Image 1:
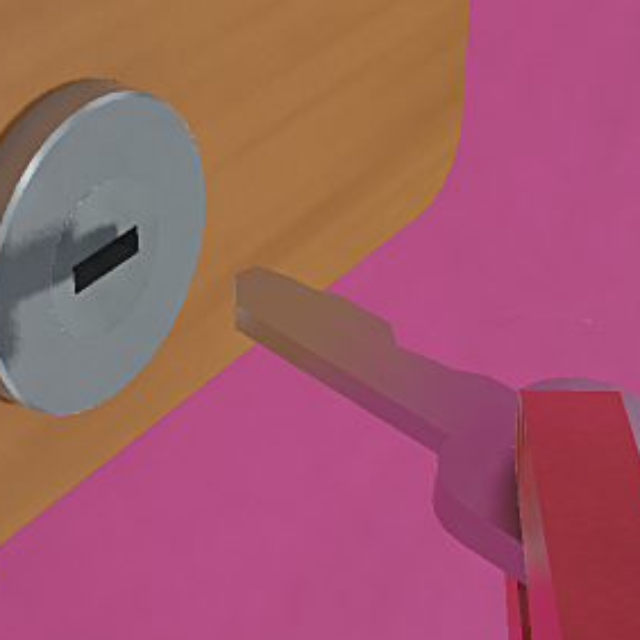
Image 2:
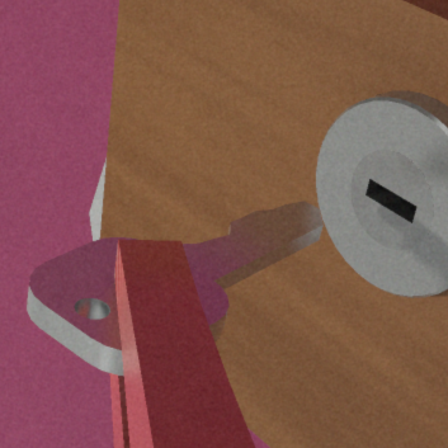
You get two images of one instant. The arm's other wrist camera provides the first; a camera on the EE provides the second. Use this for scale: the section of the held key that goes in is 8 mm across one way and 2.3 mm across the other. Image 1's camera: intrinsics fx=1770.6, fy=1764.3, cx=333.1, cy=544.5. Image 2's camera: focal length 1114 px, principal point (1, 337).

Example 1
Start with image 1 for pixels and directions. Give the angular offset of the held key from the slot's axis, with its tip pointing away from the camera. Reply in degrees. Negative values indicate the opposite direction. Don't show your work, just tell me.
+5
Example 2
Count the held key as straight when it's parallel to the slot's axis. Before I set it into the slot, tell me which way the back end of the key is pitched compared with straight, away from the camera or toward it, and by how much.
Toward the camera by 5°
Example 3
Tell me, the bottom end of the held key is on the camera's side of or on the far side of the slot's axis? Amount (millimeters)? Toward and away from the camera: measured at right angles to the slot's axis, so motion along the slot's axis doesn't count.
far side, 3 mm
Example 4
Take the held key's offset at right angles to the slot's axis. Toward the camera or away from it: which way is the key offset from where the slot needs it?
Away
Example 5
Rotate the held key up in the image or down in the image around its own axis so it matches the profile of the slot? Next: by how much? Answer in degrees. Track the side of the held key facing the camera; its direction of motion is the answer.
down, 1°
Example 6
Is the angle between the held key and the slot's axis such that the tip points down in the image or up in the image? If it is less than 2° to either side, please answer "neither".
up
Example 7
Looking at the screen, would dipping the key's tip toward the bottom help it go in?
Yes
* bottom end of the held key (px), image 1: (244, 282)
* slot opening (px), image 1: (106, 259)
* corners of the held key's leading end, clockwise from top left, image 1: (234, 275), (255, 264), (254, 288), (233, 299)
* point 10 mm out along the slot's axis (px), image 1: (203, 296)
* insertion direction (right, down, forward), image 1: [-0.83, -0.37, 0.42]
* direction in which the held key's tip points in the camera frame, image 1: [-0.73, -0.50, 0.46]
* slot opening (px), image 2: (390, 200)
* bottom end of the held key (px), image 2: (309, 212)
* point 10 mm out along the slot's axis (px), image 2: (337, 222)
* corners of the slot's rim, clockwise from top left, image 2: (370, 178), (417, 206), (412, 223), (365, 195)
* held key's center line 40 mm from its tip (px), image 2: (97, 317)
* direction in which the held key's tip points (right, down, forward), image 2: [0.75, -0.36, 0.56]
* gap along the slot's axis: 11 mm
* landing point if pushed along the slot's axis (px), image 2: (370, 188)
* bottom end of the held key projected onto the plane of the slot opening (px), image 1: (133, 240)
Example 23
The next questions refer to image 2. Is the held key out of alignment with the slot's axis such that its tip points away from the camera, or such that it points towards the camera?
away
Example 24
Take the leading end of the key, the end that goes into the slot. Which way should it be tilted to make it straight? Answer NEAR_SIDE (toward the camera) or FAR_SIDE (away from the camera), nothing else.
NEAR_SIDE
